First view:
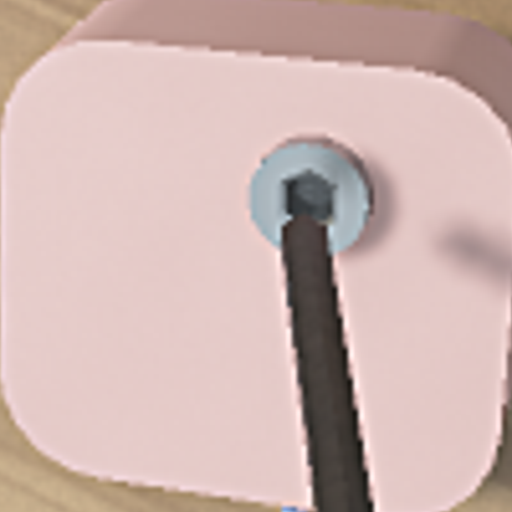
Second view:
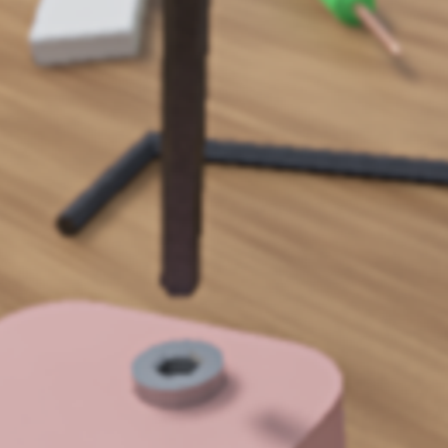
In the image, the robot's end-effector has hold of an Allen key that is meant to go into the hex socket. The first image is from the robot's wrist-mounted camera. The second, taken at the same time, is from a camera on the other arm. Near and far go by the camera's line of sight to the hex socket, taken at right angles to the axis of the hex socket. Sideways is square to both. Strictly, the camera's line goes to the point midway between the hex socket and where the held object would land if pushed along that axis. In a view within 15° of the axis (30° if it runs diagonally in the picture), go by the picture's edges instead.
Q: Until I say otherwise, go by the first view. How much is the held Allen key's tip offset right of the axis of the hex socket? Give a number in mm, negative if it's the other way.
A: 1.0
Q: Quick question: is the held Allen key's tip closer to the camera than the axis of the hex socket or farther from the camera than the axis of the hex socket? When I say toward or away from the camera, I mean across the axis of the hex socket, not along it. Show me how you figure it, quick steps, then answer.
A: The first view: tip at (303, 234), hex socket at (307, 202)
The second view: tip at (179, 287), hex socket at (177, 363)
Let g be the gap along the axis, d the offset away from the first view's camera, and s the offset to the right in the first view
s ≈ 1.0 mm
In the first view it looks 2.3 mm out along the axis: 0.38 g + 0.93 d - 0.01 s = 2.3
In the second view it looks 7.2 mm out along the axis: 0.86 g - 0.24 d - 0.45 s = 7.2
Solving: g = 8.6 mm, d = -1.0 mm
Answer: closer
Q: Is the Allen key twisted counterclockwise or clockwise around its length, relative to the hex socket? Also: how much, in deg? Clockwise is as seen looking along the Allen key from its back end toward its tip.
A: counterclockwise, 1 deg
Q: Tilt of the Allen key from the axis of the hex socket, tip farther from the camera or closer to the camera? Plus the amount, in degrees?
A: closer, 2 deg
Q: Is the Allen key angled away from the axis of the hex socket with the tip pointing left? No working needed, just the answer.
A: yes
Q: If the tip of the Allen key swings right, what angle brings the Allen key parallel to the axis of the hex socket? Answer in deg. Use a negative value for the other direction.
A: 18
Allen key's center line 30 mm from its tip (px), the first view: (337, 469)
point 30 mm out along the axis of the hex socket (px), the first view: (222, 346)
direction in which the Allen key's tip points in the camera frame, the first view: [0.02, -0.52, 0.86]
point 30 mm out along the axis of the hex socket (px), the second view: (131, 75)
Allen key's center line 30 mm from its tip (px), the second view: (185, 24)
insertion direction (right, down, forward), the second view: [0.10, 0.77, 0.63]
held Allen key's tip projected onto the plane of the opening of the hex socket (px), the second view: (191, 363)
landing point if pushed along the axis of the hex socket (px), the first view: (324, 197)
